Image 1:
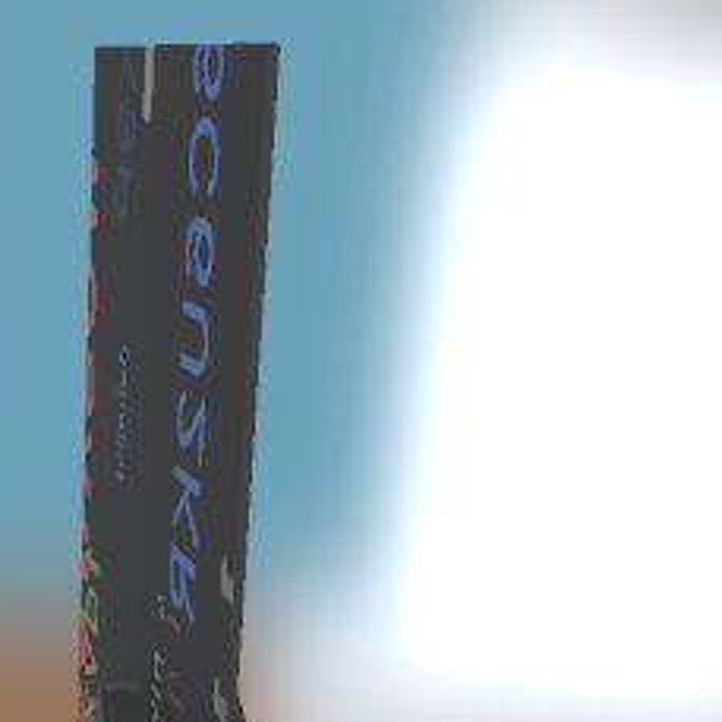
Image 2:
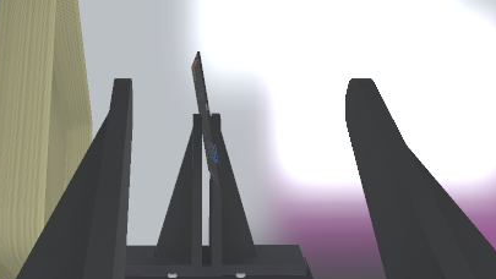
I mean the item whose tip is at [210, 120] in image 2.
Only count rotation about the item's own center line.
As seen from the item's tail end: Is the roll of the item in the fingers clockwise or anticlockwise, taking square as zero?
Clockwise

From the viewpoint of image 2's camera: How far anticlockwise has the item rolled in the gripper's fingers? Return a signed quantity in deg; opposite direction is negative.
+9

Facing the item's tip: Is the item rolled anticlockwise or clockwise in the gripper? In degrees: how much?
9° anticlockwise
